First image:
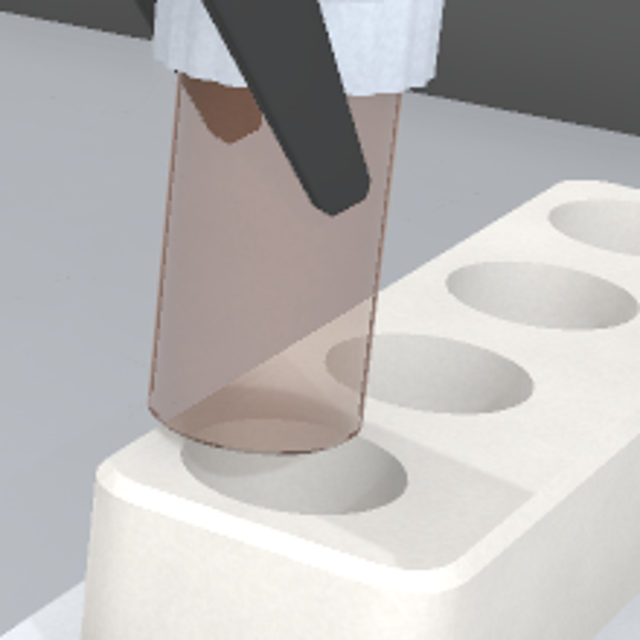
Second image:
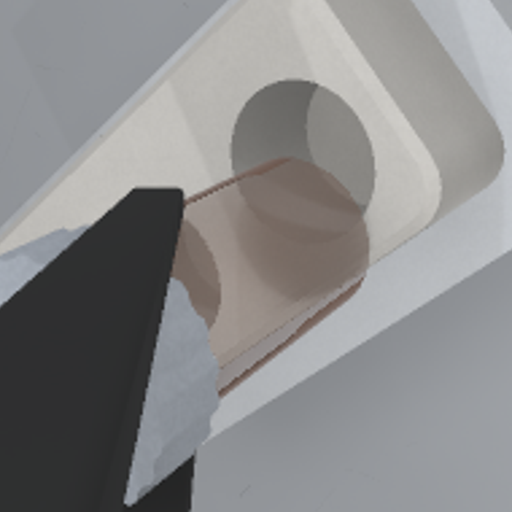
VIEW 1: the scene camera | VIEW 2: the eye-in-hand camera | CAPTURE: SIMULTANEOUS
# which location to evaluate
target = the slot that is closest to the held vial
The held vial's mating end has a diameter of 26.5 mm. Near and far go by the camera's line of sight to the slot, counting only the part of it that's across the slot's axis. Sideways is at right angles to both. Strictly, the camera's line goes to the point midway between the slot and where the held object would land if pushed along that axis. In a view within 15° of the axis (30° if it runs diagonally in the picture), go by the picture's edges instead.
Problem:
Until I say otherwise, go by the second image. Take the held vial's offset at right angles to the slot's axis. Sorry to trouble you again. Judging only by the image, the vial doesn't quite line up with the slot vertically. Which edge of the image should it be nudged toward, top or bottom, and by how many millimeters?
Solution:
Top, 10.5 mm

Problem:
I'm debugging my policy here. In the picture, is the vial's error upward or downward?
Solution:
Downward

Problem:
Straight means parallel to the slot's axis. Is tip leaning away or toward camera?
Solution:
toward

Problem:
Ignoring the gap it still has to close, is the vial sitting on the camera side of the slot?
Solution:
No

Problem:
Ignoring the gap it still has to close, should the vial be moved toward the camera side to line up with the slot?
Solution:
Yes

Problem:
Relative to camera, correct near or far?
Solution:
Near

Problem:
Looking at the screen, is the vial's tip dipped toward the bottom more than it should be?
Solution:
No

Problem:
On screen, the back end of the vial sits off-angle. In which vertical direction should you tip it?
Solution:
Up

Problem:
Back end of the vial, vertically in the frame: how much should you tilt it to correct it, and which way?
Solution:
2°, up
